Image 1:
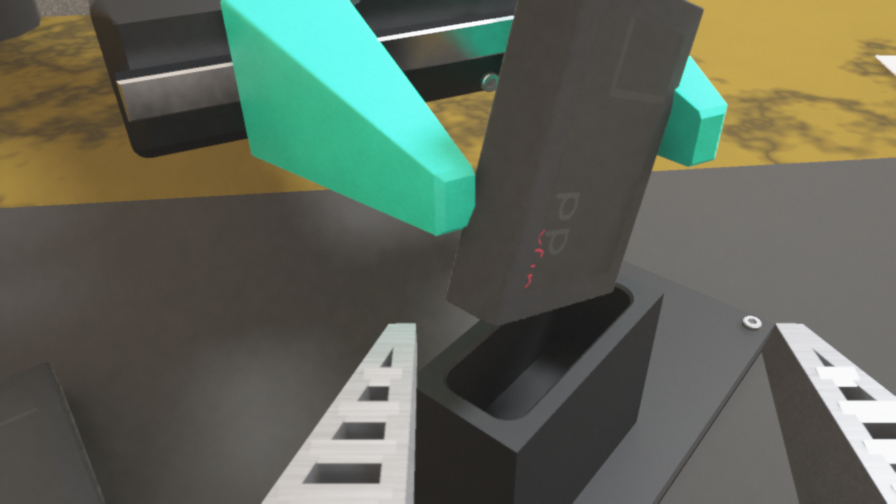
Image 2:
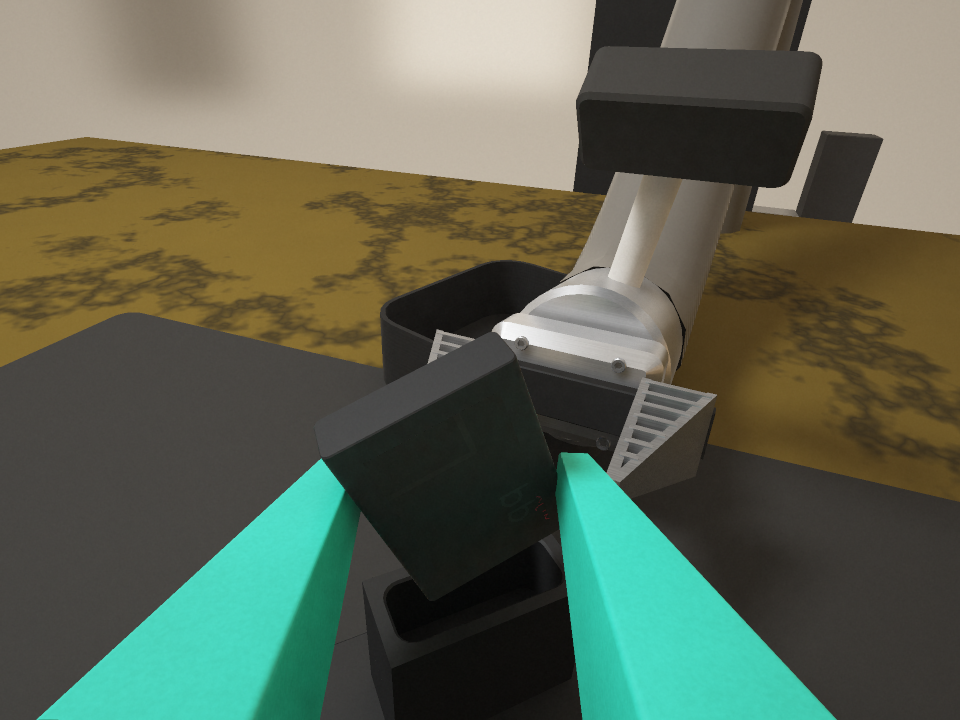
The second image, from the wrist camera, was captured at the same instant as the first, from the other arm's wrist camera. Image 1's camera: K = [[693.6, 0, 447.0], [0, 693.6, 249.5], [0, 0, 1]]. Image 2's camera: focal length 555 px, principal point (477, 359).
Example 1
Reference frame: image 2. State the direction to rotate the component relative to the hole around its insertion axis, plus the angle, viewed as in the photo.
counterclockwise, 3.8°
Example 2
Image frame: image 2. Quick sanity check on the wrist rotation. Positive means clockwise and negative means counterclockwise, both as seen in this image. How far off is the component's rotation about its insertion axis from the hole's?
3.8°
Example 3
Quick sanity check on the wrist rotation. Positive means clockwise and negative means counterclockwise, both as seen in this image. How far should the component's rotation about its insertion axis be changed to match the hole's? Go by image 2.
-3.8°
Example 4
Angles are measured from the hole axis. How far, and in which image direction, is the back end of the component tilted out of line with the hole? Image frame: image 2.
18.9° to the left
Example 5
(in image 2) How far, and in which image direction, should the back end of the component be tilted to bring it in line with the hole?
18.9° to the right
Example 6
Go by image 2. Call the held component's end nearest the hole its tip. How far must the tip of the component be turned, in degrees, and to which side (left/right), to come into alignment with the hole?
18.9 degrees, left
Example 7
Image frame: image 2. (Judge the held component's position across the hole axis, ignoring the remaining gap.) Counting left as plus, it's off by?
-3.7 mm
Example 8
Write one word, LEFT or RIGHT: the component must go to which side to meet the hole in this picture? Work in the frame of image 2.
LEFT
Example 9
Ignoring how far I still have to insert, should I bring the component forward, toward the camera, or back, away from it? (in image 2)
I should bring it forward.
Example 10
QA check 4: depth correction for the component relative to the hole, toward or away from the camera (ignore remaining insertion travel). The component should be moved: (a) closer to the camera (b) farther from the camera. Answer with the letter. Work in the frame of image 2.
a
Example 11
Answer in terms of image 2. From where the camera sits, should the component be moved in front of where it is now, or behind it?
in front
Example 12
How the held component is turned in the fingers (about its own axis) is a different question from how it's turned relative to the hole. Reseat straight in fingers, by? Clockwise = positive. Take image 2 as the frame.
+23.1°
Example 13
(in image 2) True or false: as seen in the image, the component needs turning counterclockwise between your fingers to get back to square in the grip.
False
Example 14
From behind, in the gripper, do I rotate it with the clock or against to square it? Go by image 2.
with
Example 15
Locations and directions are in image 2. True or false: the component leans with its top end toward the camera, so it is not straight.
True
